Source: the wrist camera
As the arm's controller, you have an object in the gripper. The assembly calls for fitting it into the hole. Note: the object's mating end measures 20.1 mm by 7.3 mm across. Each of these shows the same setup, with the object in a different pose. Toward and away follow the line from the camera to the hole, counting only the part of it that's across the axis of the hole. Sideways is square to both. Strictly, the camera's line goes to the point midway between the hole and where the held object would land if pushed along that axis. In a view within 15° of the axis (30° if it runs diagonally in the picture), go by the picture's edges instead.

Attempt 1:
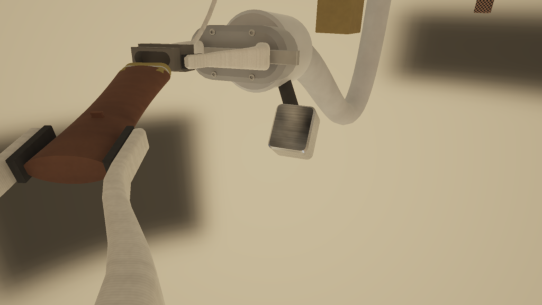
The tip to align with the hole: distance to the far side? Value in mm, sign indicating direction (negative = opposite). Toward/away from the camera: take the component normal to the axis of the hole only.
13.2
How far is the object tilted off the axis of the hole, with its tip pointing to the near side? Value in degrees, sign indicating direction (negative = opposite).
-11
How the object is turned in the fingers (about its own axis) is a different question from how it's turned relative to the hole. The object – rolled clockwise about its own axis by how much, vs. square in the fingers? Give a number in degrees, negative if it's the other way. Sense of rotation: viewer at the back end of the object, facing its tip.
0
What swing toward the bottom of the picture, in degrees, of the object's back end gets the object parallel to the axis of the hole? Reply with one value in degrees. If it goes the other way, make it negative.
-17
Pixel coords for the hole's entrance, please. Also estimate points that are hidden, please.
[152, 58]
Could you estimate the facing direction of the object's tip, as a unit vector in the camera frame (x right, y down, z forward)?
[-0.02, -0.57, 0.82]

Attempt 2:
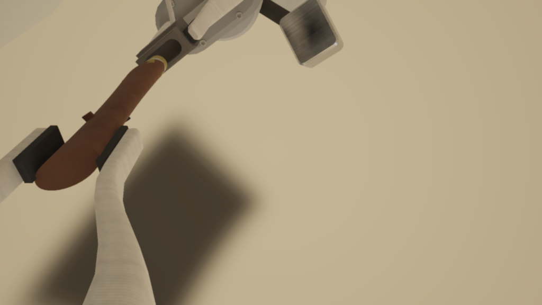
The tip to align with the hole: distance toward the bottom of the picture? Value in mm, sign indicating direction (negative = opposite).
-3.8
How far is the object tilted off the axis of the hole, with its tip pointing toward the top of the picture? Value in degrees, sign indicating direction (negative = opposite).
3
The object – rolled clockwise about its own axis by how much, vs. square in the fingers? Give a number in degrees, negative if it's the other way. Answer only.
-32
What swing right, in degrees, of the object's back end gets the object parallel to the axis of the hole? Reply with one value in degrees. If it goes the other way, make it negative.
4
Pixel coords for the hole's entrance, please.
[162, 56]
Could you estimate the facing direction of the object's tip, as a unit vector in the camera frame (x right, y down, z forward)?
[-0.02, -0.57, 0.82]

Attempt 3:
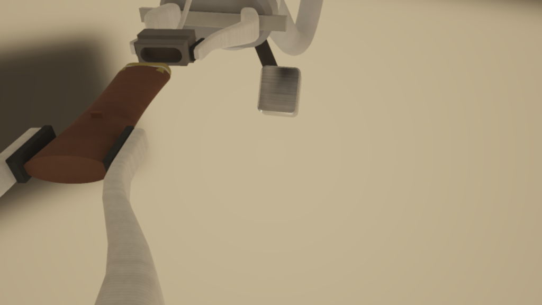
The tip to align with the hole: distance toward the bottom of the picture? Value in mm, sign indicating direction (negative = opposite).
0.0
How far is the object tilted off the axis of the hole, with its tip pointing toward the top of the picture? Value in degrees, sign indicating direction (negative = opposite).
0
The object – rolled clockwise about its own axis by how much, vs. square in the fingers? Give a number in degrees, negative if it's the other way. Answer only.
0
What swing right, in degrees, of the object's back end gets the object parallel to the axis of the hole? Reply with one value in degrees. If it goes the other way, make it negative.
0
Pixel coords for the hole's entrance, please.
[161, 55]
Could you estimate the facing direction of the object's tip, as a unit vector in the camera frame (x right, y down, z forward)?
[-0.02, -0.57, 0.82]

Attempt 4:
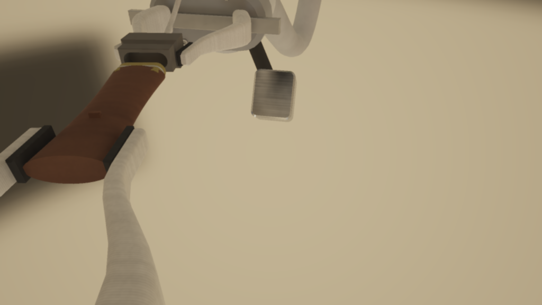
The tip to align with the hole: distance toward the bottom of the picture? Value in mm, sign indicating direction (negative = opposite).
0.0
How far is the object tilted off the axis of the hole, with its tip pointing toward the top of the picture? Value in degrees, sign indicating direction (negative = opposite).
0
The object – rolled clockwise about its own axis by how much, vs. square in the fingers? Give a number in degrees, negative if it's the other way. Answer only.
0
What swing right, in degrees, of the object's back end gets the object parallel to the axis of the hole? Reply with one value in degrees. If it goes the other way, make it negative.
-2
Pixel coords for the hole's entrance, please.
[145, 60]
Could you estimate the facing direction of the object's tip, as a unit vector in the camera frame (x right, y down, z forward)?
[-0.06, -0.57, 0.82]

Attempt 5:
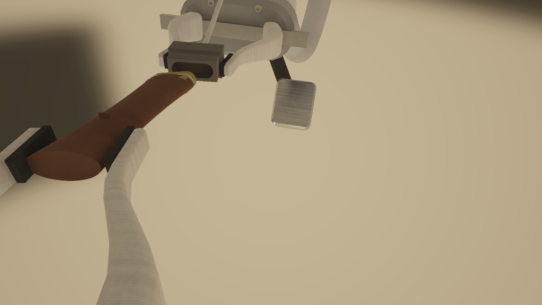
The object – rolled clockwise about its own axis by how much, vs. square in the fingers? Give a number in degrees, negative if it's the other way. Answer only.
-7
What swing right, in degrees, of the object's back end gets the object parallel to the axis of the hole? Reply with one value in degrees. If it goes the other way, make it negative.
11
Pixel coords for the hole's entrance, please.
[192, 70]
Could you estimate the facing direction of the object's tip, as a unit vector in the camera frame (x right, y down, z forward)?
[0.15, -0.51, 0.85]

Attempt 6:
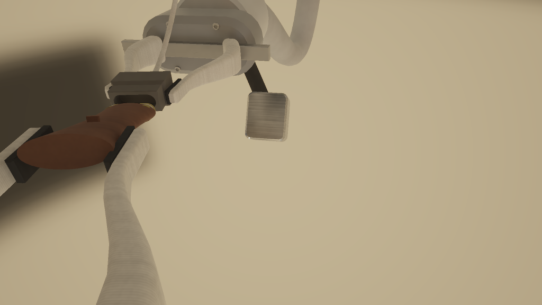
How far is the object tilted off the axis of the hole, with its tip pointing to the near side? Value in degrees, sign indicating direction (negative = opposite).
-20
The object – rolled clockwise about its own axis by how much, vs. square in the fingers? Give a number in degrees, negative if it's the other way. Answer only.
-1
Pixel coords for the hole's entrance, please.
[134, 101]
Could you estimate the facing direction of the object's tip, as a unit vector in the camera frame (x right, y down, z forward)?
[-0.18, -0.26, 0.95]

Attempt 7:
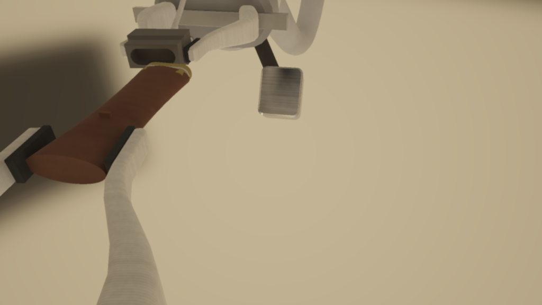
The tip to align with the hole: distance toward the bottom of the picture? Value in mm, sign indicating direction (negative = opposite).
-3.0
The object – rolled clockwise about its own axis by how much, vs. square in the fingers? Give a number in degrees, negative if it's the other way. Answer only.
1
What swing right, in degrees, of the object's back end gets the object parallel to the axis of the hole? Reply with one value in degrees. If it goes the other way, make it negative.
8
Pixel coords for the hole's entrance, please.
[153, 56]
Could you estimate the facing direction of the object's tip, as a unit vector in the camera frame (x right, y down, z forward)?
[0.12, -0.57, 0.81]
